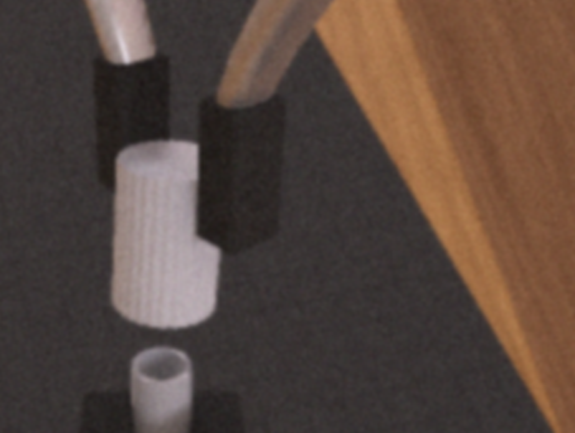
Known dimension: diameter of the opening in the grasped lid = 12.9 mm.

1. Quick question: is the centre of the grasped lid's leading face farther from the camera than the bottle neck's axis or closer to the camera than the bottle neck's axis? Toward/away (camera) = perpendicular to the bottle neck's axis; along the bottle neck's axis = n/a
farther
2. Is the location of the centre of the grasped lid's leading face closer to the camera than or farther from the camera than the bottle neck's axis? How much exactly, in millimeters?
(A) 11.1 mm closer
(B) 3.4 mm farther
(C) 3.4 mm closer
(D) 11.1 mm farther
B
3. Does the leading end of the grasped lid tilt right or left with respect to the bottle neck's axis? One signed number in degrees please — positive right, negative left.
-3
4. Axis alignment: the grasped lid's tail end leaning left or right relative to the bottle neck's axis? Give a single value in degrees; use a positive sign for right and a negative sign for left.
3
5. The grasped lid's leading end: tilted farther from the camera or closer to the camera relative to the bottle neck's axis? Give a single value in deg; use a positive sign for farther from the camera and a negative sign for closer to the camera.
-2
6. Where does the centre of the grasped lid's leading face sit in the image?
(163, 301)
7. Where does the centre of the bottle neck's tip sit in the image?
(161, 364)
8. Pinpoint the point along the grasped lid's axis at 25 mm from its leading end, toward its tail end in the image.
(171, 175)
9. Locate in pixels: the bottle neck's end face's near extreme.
(161, 382)
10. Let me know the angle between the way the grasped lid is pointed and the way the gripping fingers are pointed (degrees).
4°
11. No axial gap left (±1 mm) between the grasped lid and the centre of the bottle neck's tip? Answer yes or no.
no
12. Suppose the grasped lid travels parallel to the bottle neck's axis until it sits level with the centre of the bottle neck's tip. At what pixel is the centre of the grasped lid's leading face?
(163, 354)
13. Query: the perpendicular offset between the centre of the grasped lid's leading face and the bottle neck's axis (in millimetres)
3.4 mm
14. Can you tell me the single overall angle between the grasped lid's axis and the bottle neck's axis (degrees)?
4°
